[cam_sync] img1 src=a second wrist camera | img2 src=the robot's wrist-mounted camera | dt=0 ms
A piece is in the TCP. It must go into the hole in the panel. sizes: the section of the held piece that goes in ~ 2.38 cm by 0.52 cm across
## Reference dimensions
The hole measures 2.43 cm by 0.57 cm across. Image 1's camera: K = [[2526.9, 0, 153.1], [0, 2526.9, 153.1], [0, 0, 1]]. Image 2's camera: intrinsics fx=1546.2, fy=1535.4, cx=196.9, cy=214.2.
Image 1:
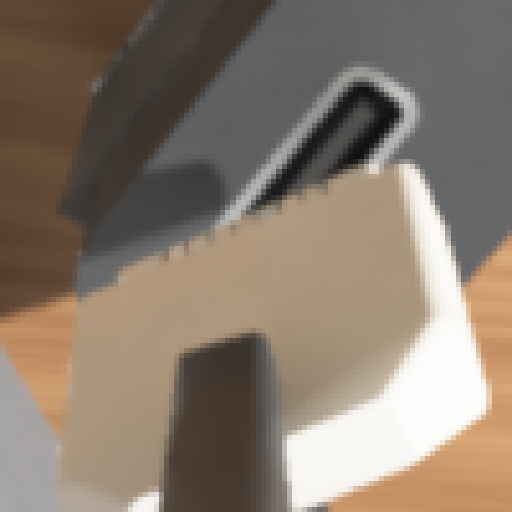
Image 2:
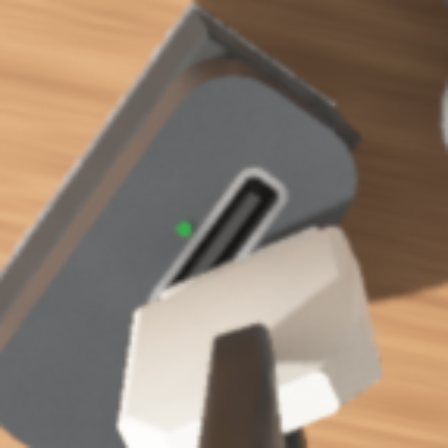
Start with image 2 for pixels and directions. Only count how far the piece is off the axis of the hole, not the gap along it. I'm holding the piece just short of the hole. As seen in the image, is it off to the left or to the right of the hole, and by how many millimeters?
To the right, 2.8 mm
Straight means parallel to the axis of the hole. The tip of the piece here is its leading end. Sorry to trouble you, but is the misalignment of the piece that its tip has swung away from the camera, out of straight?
No
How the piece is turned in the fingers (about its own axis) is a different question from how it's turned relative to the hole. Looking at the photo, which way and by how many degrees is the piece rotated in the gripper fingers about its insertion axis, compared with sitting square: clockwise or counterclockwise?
counterclockwise, 6°
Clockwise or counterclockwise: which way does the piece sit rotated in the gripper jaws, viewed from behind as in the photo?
Counterclockwise
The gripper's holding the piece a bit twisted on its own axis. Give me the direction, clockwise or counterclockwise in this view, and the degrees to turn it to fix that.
Clockwise, 6°
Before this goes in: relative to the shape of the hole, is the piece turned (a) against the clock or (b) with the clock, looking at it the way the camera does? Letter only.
b
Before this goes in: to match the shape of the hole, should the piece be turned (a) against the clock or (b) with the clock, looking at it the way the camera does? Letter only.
a
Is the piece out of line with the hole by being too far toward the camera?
No
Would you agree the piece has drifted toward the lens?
No
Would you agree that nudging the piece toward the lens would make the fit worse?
No
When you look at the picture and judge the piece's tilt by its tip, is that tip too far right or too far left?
The tip is too far right.
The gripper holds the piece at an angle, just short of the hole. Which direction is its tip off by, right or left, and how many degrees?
Right, 6 degrees
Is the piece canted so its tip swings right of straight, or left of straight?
Right
